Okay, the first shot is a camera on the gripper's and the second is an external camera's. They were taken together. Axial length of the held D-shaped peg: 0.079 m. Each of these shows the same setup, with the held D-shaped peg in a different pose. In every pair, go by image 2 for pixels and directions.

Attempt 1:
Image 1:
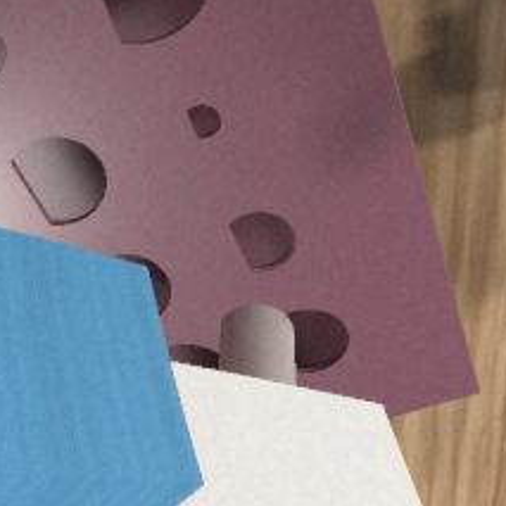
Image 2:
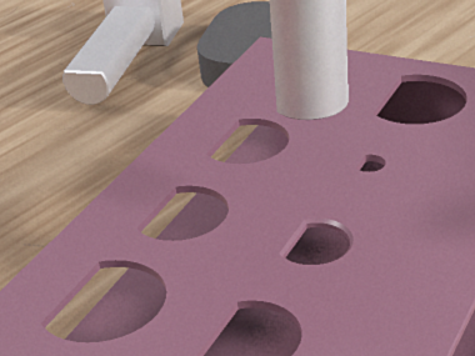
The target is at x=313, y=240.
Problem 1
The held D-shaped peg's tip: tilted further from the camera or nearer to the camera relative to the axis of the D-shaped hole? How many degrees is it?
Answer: 3° nearer

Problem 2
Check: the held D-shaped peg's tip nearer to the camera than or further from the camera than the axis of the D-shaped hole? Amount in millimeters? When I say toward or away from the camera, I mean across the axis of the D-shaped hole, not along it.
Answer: 2.5 mm further

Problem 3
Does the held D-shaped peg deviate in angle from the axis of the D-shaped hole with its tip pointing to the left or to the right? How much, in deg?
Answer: 1° left

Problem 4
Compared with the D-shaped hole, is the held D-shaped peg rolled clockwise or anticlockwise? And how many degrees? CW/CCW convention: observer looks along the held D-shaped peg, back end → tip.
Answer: 0°

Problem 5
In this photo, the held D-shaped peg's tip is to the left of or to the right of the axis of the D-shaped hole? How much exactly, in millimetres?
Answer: 1.2 mm right

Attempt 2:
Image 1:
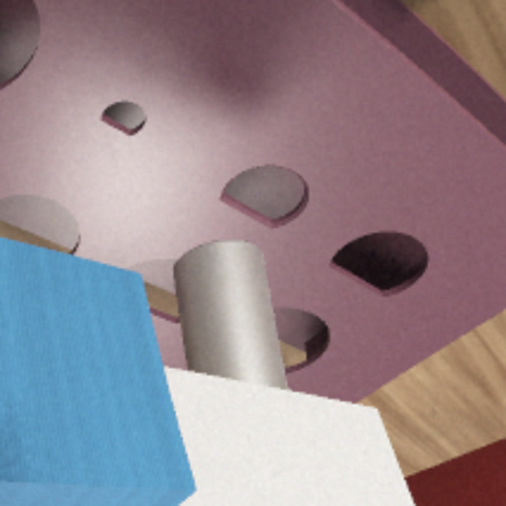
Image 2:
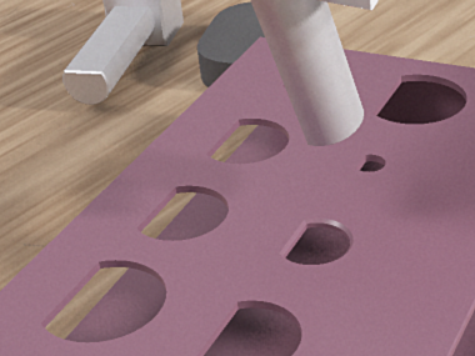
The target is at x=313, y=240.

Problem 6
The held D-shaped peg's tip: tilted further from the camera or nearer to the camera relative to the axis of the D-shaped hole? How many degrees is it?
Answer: 10° further

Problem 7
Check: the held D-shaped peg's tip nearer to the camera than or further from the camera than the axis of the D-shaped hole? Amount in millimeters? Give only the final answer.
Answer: 12.9 mm further

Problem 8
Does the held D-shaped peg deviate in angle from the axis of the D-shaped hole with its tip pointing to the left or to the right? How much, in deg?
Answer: 14° right

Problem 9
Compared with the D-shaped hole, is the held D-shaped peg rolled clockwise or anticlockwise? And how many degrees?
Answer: 19° anticlockwise

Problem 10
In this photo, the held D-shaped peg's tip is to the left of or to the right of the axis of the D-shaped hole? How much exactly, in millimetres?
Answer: 5.5 mm right

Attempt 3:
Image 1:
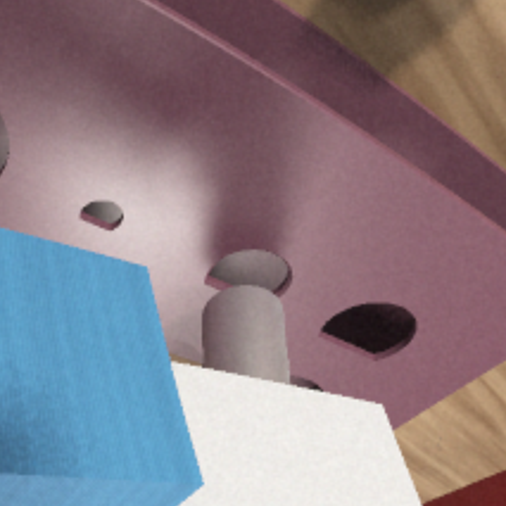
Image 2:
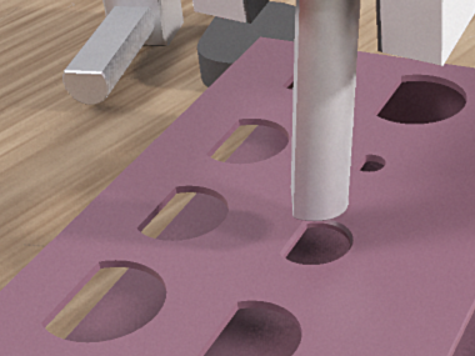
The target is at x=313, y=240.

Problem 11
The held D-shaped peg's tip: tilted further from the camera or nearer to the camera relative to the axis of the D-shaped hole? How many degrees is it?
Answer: 3° nearer

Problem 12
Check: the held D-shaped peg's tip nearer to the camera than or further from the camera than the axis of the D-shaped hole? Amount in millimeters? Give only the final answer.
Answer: 2.1 mm further

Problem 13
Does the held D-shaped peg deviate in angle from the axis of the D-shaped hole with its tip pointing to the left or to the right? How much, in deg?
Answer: 5° left

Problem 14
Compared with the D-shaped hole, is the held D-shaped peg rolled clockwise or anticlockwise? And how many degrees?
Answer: 27° anticlockwise

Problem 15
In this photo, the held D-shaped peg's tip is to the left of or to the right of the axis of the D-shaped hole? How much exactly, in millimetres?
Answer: 0.2 mm right
